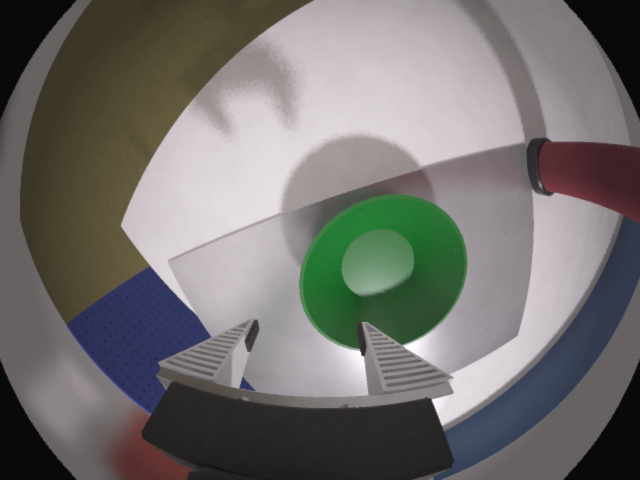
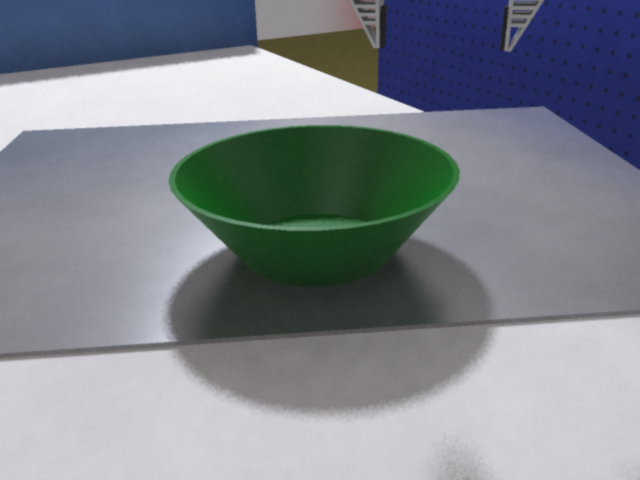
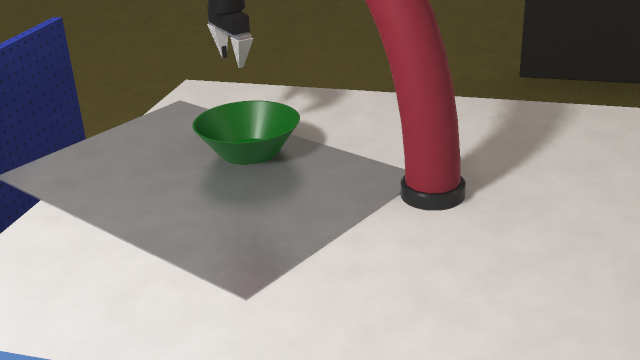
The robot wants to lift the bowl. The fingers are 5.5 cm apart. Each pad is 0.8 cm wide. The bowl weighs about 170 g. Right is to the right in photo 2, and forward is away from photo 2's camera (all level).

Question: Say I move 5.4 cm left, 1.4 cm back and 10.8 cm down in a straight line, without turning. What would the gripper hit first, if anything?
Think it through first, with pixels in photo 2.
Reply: Path of the gripper's tip: (441, 48) to (332, 259)
Height above the table: 12.6 cm to 1.8 cm
After 8.2 cm, a finger hits the bowl at (426, 203).
Answer: The bowl
